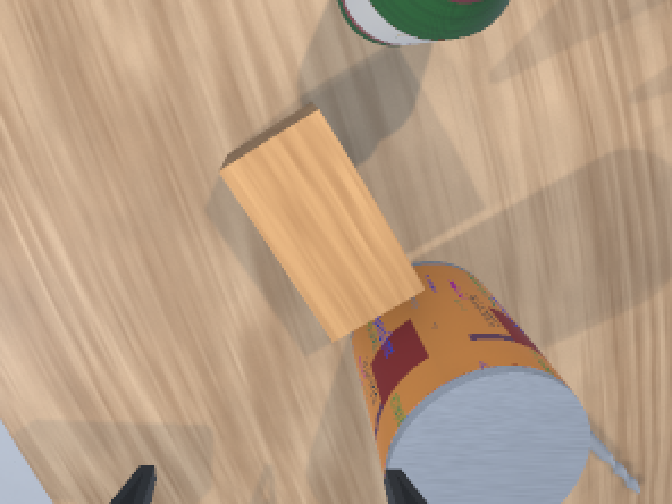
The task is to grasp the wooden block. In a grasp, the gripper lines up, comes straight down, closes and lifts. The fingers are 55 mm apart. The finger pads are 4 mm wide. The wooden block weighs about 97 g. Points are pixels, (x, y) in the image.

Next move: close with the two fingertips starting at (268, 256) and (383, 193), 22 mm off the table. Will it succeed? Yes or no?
Yes
